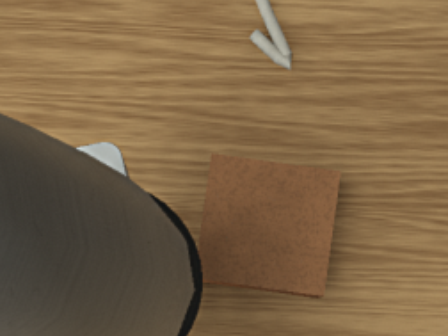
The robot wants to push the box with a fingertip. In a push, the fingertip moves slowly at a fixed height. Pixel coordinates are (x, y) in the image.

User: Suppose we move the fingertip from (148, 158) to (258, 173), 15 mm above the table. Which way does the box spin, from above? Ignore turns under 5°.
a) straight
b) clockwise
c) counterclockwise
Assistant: b
